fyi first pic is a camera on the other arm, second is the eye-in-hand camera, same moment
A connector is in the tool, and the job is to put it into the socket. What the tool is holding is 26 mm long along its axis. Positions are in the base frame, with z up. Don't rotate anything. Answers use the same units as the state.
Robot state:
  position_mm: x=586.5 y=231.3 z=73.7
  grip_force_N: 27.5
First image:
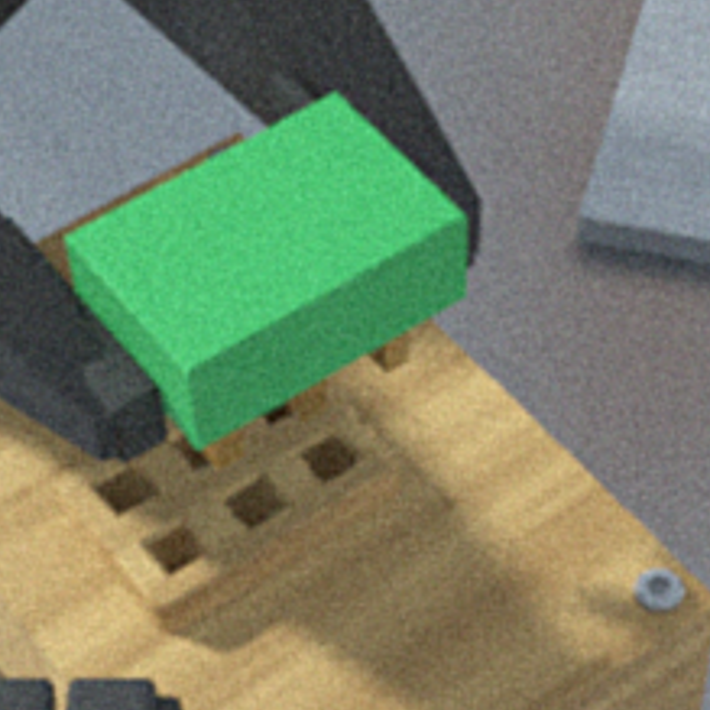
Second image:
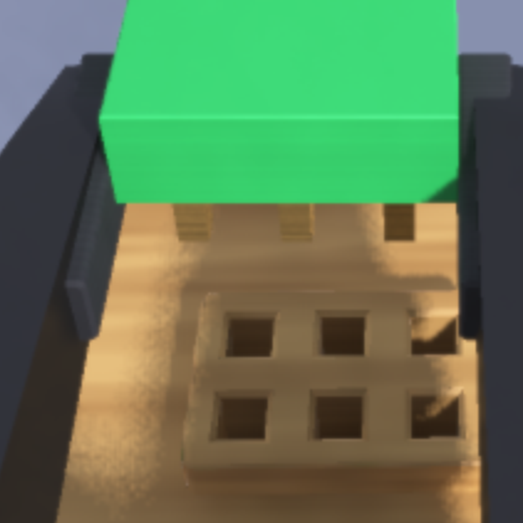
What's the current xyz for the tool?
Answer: x=586.5 y=231.3 z=73.7
